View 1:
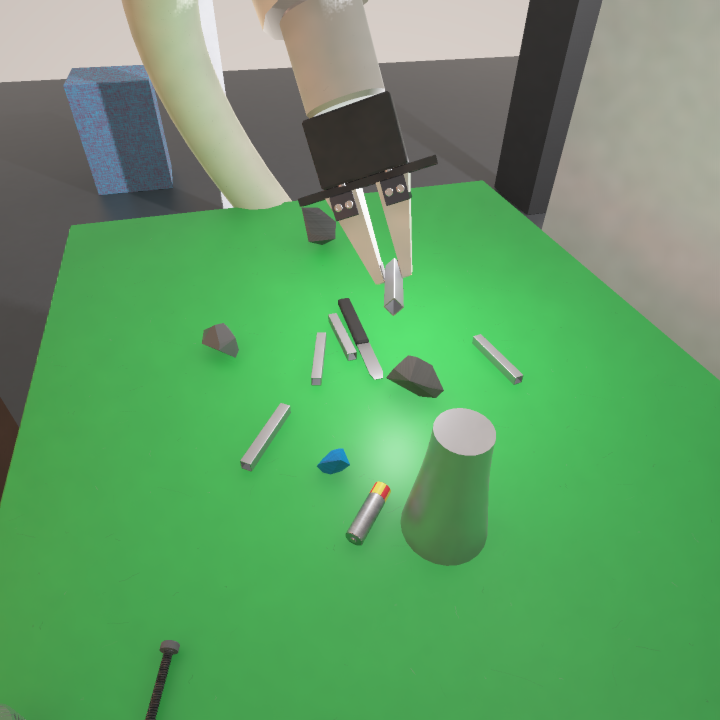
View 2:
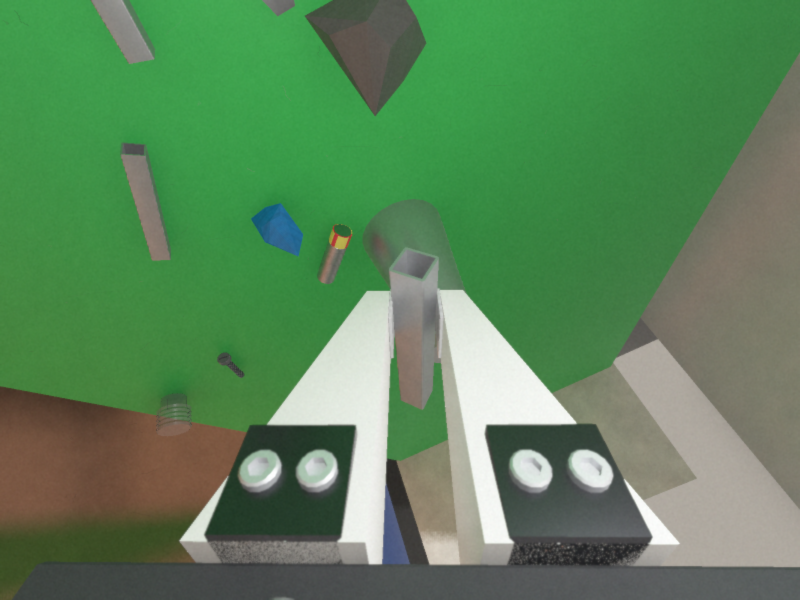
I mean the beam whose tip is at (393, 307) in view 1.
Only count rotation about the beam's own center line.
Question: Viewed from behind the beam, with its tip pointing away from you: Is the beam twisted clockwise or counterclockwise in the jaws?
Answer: Clockwise
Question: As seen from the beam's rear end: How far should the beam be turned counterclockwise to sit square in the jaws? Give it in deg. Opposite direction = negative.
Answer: 26.5
